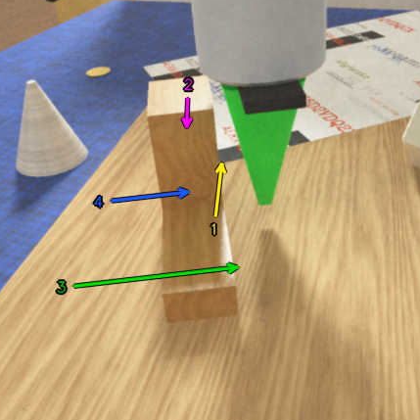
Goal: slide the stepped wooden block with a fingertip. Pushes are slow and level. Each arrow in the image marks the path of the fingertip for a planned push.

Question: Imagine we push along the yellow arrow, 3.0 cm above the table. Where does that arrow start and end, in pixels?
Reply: From (215, 215) to (221, 164)

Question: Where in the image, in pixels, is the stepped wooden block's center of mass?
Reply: (189, 180)

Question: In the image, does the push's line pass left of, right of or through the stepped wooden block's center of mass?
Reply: Right of it

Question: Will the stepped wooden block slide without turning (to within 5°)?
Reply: No
